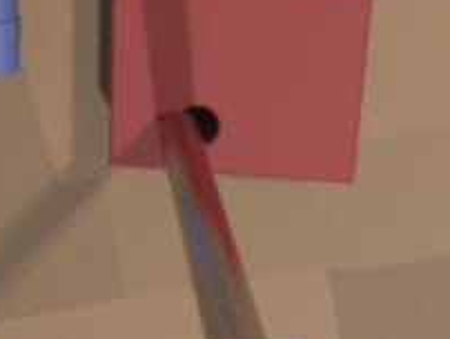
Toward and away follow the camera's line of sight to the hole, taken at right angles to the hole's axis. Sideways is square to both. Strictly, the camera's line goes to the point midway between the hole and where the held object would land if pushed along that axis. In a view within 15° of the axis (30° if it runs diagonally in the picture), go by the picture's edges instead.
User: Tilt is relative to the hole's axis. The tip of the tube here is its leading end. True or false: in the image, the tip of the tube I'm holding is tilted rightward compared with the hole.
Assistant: False

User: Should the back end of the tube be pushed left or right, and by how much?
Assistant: Left, 13°

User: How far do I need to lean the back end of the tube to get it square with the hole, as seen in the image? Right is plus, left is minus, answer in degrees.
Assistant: -13°

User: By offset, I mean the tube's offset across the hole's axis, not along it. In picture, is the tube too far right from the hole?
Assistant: No
